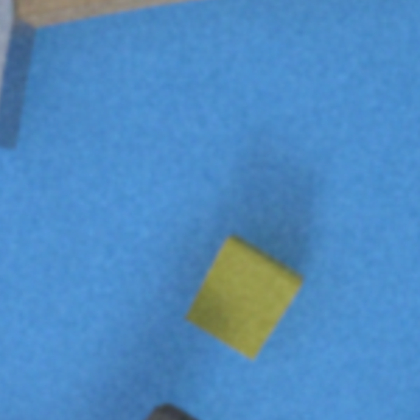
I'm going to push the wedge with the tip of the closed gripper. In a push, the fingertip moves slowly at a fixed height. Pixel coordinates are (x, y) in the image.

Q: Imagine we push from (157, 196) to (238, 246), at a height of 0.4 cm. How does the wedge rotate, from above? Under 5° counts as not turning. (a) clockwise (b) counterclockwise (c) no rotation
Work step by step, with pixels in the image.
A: In the image, it goes mostly right.
The center of mass is at (249, 288).
The push's line passes above the center of mass.
Pushing right, above the center of mass, turns it clockwise.
Answer: a
